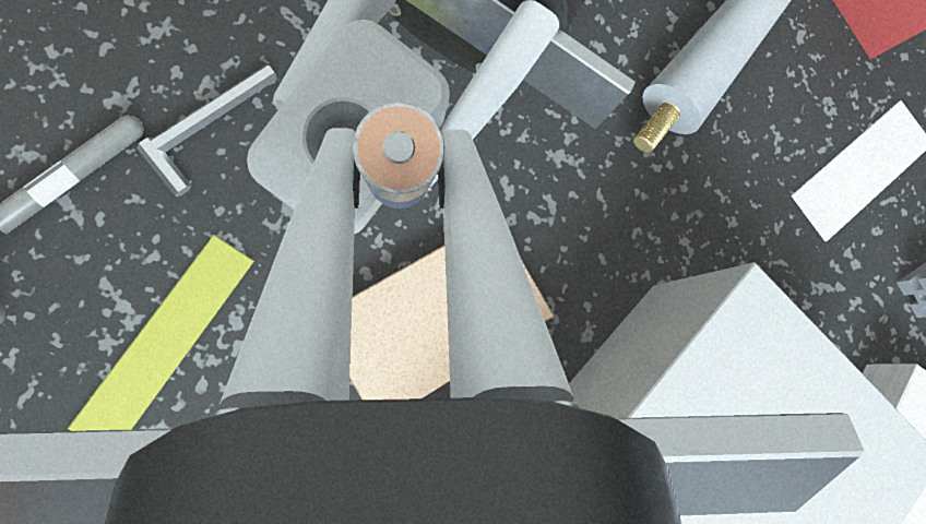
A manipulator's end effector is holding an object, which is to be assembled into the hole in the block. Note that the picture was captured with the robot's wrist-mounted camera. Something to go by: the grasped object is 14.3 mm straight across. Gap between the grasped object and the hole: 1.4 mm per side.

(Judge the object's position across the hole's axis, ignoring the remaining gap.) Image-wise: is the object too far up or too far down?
Too far down
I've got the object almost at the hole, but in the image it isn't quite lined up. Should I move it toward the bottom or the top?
top
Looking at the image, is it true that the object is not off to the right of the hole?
No
